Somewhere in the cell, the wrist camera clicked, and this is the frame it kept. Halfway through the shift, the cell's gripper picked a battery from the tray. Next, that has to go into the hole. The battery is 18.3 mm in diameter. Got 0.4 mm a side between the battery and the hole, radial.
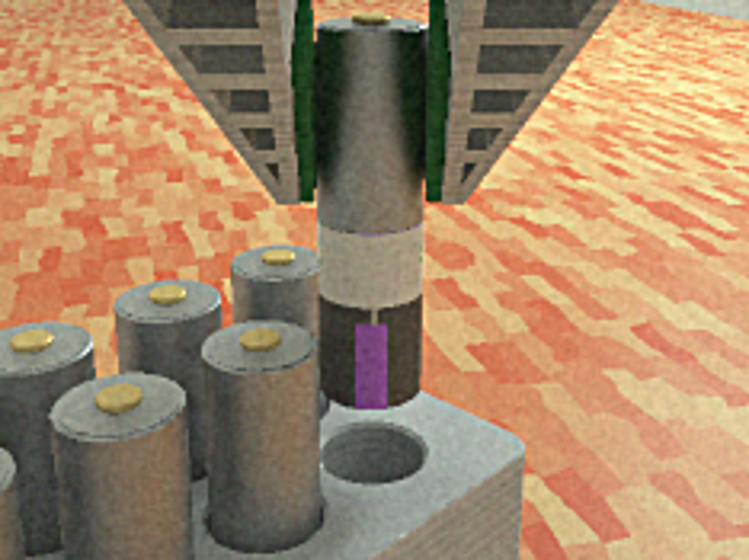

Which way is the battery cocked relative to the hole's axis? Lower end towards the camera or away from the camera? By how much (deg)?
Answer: 0°

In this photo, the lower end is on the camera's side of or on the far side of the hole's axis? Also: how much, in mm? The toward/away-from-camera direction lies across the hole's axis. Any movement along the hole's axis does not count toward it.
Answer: 0 mm

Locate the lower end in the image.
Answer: [370, 385]

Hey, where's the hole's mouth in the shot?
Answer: [372, 450]

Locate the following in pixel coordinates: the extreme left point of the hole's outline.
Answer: [319, 450]

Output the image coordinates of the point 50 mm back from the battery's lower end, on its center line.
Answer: [370, 113]

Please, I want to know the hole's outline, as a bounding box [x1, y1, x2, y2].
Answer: [319, 423, 424, 481]

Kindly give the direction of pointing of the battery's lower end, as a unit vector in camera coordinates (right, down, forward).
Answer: [0.00, 0.97, 0.25]

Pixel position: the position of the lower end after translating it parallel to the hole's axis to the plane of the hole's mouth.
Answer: [370, 450]

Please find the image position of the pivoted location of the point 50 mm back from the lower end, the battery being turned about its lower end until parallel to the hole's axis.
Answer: [370, 113]

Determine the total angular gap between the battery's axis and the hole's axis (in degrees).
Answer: 0°
